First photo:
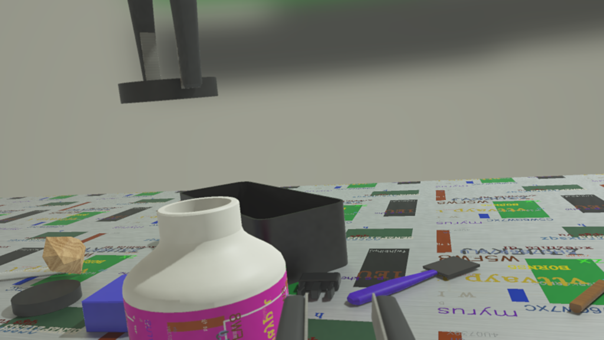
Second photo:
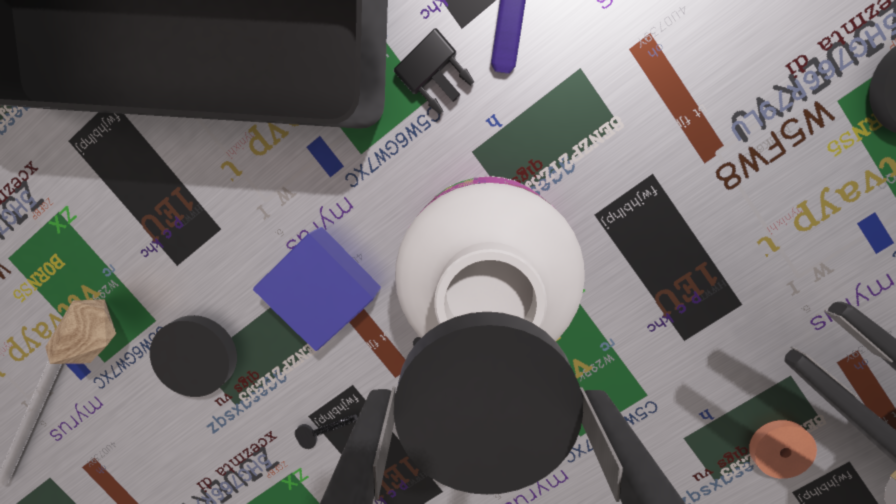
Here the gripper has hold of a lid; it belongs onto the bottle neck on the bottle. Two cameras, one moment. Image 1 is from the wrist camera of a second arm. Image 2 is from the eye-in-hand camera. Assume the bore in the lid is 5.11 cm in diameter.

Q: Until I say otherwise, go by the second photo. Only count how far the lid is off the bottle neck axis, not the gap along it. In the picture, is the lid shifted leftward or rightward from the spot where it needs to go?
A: It's shifted leftward.

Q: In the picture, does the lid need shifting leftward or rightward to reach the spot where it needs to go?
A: It needs shifting rightward.

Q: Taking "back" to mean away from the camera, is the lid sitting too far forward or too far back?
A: too far back

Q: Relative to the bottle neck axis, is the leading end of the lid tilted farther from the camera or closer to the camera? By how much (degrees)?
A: closer, 1°

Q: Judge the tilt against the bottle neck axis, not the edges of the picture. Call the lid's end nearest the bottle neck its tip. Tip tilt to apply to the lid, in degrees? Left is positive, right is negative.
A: -3°

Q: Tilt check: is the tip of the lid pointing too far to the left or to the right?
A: left

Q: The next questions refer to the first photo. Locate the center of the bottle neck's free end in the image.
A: (198, 204)

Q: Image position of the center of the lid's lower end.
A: (170, 99)

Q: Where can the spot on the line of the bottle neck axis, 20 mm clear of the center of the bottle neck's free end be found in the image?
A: (194, 172)

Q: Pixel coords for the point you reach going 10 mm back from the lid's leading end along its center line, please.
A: (168, 82)

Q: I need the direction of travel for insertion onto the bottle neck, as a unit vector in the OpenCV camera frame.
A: [0.09, 0.99, 0.13]

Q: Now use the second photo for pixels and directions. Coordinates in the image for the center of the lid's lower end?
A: (485, 394)

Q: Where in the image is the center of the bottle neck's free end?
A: (490, 304)

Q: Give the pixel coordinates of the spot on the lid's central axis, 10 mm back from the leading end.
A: (487, 411)

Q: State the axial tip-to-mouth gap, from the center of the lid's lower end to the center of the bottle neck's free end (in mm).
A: 64.7 mm

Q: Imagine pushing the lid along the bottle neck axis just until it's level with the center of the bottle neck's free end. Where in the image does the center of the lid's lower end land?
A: (484, 321)

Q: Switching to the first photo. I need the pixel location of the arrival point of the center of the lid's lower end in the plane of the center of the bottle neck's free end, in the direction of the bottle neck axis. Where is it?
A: (184, 206)
